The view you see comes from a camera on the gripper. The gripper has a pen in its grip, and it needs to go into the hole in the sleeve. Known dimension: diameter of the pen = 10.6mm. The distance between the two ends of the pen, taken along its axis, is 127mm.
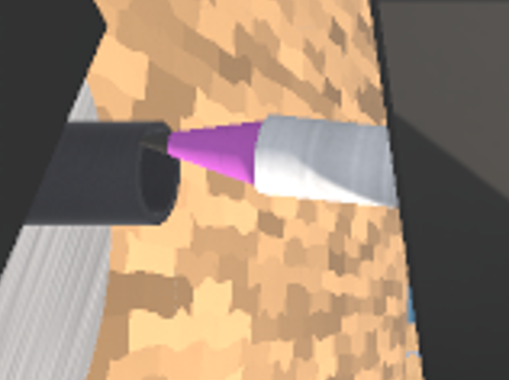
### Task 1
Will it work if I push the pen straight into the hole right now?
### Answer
No. Swing the pen's rear end 6° up in the image and 2° closer to the camera, pivoting on its leading end. Move the pen 4.4 mm down in the image and 8.5 mm farther from the camera. Then slide it straight in.
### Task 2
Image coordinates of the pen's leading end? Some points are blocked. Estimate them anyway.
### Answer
(141, 140)
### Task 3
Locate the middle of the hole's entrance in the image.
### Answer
(159, 172)
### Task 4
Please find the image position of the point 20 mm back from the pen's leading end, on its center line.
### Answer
(292, 156)
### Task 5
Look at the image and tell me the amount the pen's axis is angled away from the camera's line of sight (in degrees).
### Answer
68
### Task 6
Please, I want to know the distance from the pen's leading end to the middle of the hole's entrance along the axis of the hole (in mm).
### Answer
1.2
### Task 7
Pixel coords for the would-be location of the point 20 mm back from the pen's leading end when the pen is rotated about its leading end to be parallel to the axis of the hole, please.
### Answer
(292, 140)
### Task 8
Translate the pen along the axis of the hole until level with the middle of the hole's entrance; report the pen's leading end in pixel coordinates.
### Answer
(131, 140)
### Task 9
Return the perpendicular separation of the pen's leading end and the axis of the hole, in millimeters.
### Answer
9.6
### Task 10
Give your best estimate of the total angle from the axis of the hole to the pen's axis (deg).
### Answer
6
